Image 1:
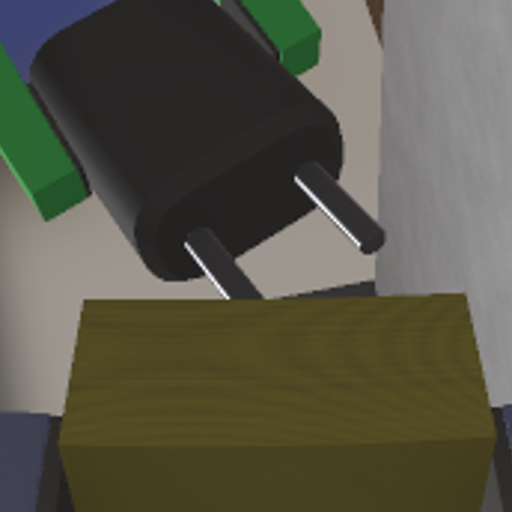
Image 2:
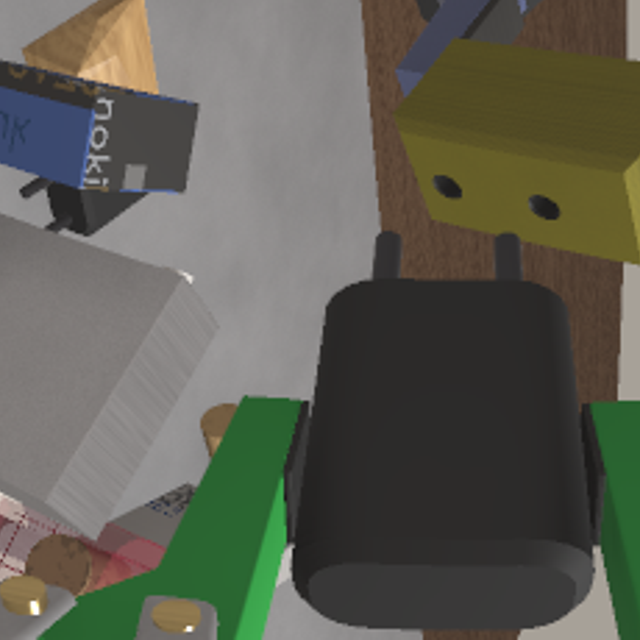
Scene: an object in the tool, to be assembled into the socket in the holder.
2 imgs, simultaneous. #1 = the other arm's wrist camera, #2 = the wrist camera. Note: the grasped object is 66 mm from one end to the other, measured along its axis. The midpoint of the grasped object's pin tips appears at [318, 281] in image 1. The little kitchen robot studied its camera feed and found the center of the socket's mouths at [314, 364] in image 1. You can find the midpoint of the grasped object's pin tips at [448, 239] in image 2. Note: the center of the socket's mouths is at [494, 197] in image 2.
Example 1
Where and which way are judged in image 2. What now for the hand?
Tilt the object's rear end 22° to the left and 21° away from the viewer, pivoting on its leading end. Roll it 14° anticlockwise, as seen from its rear end. Shift the object 2.4 mm to the right and 1.5 mm away from the viewer. Then push it straight in.
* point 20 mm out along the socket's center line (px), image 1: [308, 260]
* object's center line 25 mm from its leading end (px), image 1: [228, 177]
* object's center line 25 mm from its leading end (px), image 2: [446, 355]
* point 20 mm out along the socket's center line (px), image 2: [436, 282]
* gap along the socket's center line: 12.9 mm
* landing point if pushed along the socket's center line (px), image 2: [485, 185]
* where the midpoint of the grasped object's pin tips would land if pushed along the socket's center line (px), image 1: [323, 350]
